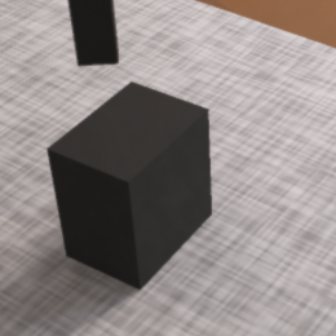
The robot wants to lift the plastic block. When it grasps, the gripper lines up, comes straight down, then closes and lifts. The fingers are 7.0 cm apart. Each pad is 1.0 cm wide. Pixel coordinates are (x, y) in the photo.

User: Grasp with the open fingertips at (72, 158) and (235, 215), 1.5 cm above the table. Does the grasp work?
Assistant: Yes.
